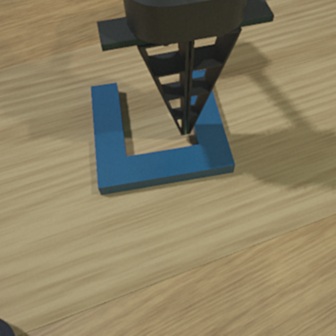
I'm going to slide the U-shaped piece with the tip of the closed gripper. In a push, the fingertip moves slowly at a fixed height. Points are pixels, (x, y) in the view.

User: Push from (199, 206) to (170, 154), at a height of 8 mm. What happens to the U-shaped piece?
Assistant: It slides along with almost no turn.
